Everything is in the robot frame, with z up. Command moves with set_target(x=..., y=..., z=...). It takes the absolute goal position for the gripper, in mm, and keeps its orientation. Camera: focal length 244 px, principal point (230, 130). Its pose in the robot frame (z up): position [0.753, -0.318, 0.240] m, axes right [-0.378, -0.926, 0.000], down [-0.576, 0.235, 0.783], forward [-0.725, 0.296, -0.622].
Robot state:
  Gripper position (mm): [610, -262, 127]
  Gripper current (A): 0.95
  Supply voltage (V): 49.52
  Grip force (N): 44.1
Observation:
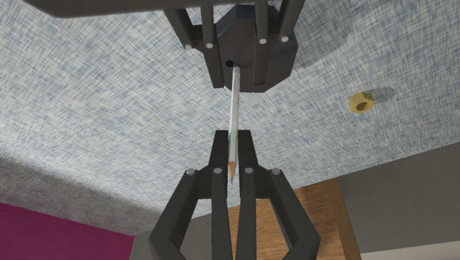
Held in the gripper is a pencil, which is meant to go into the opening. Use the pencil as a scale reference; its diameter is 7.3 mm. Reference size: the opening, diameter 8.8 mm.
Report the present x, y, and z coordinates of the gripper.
[610, -262, 127]
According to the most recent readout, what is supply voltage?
49.52 V
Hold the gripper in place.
set_target(x=610, y=-262, z=127)
